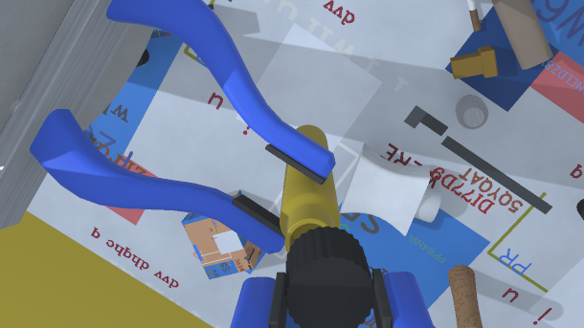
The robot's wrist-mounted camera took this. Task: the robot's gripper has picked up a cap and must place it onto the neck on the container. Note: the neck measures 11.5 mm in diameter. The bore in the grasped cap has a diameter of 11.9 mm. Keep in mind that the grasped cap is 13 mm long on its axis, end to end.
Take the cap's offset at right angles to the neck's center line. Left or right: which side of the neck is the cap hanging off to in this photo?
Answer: right
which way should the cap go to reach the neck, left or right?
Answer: left
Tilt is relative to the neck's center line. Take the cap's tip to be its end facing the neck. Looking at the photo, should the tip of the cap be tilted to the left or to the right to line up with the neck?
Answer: To the right.
